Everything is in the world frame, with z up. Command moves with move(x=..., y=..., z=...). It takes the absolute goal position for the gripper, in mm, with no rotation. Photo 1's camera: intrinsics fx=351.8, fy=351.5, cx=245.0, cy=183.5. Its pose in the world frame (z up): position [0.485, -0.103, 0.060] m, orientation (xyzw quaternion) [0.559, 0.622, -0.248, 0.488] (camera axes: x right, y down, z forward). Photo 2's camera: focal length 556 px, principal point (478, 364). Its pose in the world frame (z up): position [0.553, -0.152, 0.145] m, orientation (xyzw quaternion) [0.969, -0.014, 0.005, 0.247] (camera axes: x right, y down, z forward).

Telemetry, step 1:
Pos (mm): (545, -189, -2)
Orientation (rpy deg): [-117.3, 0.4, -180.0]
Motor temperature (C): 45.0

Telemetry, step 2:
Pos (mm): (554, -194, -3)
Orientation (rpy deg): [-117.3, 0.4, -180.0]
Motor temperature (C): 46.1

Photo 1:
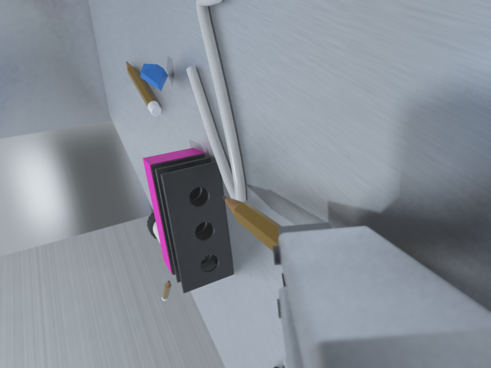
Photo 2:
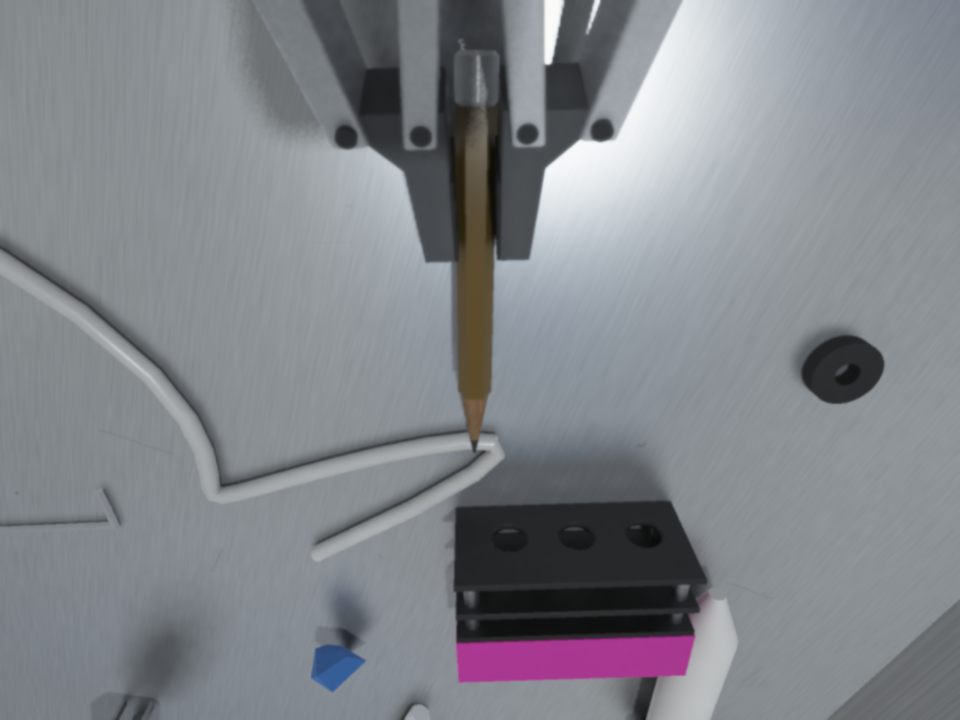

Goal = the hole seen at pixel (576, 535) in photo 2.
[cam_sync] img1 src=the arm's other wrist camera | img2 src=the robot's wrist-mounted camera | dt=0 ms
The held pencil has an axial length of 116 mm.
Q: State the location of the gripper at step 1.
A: (545, -189, -2)

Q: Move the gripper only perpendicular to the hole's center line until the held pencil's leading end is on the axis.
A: move(x=590, y=-194, z=-2)

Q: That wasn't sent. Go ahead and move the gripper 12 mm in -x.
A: move(x=542, y=-194, z=-3)
